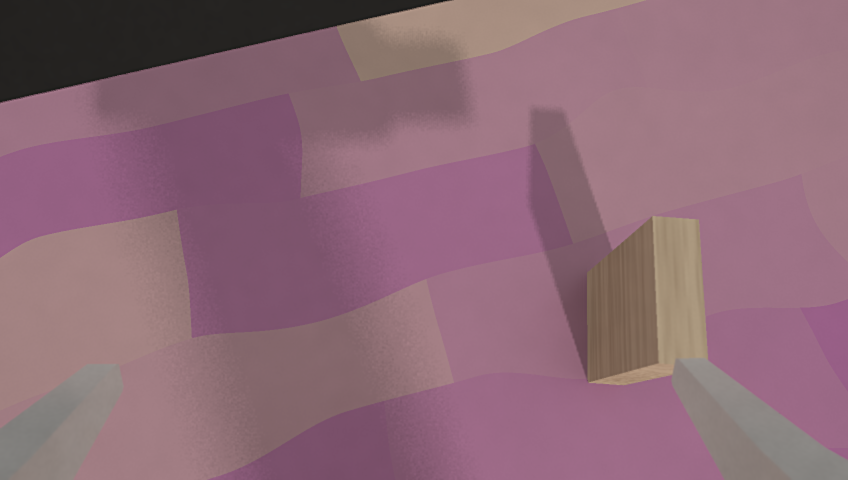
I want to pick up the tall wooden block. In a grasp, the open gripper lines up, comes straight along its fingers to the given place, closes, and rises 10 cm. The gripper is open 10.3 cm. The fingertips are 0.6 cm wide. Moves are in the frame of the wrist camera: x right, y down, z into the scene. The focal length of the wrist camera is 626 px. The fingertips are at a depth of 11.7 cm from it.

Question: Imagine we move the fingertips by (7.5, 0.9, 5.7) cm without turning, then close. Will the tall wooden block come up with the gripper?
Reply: Yes.

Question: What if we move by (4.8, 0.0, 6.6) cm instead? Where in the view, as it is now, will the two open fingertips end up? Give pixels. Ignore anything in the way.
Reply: (396, 325) and (745, 323)
